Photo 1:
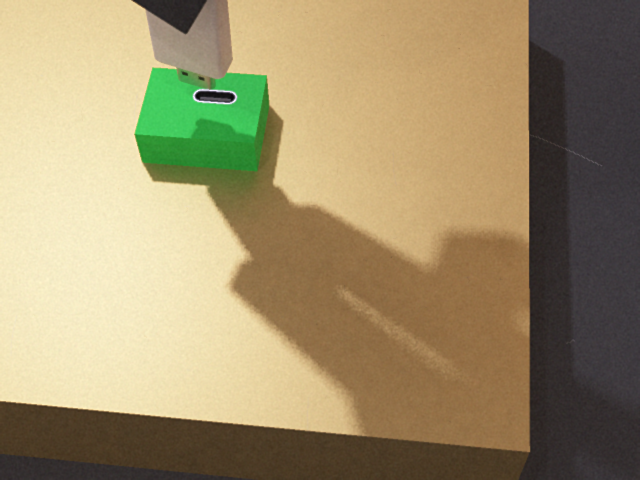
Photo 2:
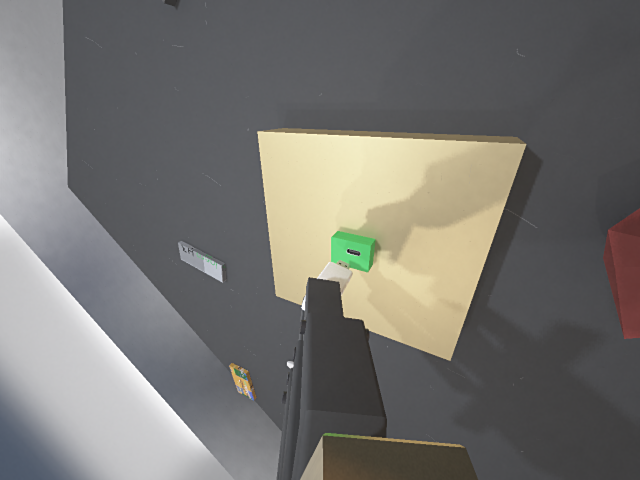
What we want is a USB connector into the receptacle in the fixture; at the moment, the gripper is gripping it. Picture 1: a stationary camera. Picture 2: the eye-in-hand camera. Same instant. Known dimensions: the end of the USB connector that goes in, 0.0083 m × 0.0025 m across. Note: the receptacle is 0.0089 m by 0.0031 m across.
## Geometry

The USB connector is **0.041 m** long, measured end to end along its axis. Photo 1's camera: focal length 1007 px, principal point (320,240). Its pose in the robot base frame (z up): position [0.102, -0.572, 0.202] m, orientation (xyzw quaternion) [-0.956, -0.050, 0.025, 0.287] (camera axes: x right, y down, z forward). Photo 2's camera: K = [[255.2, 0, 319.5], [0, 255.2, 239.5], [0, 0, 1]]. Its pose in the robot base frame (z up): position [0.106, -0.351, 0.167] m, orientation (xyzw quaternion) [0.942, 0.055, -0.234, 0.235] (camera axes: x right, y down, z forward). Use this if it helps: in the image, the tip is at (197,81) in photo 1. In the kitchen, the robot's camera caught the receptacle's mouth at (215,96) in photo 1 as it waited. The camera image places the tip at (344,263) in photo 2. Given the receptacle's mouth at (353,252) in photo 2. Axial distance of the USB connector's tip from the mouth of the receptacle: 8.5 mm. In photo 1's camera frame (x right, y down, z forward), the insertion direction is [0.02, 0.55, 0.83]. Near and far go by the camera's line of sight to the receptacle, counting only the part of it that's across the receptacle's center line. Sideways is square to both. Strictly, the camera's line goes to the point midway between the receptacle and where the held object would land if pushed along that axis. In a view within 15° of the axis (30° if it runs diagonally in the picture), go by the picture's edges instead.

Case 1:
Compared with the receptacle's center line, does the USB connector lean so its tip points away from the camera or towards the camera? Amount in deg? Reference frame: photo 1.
4 degrees away
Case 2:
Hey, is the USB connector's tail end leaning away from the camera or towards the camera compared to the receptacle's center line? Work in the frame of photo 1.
towards
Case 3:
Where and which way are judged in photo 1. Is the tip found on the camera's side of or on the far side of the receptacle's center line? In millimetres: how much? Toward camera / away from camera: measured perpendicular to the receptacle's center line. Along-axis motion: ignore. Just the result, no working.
2.9 mm to the camera's side
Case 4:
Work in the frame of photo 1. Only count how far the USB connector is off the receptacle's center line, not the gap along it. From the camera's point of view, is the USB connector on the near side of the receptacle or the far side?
The near side.
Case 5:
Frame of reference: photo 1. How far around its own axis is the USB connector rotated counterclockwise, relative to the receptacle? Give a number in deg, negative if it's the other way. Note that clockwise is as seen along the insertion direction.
-13
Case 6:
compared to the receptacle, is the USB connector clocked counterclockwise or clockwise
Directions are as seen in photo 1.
clockwise
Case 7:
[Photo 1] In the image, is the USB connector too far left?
Yes
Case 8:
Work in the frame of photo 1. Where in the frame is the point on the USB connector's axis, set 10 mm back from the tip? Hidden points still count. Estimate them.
(192,49)
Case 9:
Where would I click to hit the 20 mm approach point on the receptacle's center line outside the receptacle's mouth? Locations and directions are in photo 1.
(204,29)
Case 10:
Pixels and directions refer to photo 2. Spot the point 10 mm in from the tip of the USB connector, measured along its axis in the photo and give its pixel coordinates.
(338,272)
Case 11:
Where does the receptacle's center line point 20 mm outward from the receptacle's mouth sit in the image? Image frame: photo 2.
(340,268)
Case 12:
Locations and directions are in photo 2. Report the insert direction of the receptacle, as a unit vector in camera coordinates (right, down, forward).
[0.47, -0.42, 0.78]
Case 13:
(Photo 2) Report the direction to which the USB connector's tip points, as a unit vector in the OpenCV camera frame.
[0.43, -0.48, 0.77]
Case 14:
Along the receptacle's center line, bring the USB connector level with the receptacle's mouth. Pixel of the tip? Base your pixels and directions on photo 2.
(349,256)
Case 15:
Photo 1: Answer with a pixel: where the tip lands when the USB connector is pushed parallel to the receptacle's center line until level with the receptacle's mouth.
(201,109)
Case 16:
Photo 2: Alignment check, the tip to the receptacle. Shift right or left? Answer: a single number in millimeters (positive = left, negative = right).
-0.1
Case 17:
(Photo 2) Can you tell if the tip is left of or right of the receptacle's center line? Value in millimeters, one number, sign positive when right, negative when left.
-0.1
